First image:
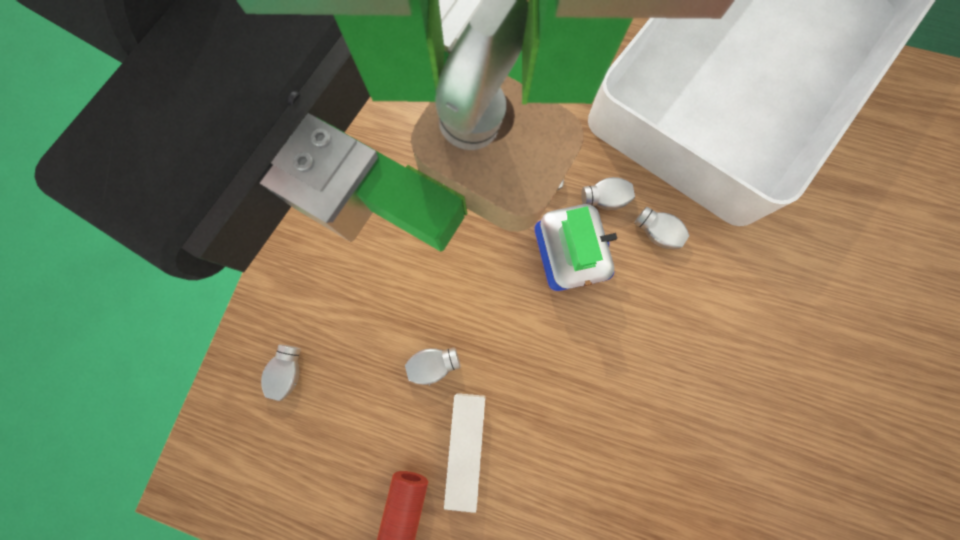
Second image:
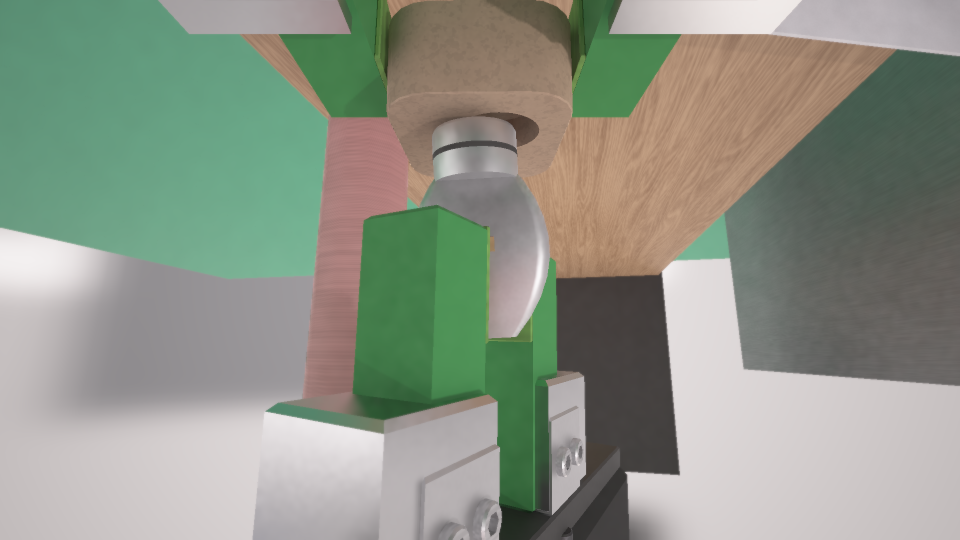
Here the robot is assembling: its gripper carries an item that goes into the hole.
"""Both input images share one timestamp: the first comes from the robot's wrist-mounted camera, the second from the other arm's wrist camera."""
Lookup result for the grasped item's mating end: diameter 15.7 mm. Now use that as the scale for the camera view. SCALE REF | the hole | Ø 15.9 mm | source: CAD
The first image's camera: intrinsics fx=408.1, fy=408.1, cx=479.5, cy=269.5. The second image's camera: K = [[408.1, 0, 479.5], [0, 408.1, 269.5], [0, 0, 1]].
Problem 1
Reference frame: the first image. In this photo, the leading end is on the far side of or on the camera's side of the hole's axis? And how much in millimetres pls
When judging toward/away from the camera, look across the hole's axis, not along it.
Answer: camera's side, 3 mm
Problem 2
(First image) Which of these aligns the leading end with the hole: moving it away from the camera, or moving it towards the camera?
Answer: away
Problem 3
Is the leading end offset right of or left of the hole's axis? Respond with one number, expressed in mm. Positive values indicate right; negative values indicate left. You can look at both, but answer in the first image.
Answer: -4
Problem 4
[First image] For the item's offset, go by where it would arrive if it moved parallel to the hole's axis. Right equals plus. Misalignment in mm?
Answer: -4 mm
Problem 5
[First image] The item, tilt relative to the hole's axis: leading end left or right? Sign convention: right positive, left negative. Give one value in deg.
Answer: -6
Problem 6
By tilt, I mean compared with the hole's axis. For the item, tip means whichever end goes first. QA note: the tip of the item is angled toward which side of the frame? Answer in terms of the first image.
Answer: Left
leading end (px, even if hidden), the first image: (468, 122)
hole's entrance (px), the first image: (484, 114)
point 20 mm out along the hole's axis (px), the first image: (489, 64)
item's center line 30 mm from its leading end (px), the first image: (488, 40)
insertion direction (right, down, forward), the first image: [-0.04, 0.16, 0.99]
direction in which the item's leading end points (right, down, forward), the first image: [-0.15, 0.16, 0.98]
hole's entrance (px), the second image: (497, 132)
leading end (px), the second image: (473, 132)
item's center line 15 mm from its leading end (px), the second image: (478, 212)
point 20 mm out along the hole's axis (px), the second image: (498, 235)
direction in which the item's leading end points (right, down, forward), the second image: [-0.05, -1.00, 0.02]
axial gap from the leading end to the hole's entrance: 1 mm
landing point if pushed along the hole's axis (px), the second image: (473, 127)
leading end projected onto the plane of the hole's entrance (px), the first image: (468, 124)
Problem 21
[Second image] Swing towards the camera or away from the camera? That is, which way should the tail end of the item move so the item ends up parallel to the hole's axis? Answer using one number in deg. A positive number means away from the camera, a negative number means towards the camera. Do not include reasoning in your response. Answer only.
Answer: -5
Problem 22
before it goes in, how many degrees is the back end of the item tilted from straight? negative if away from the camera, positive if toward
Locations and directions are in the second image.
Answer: -5°
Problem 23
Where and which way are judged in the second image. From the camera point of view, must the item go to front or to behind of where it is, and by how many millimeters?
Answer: To behind, 2 mm
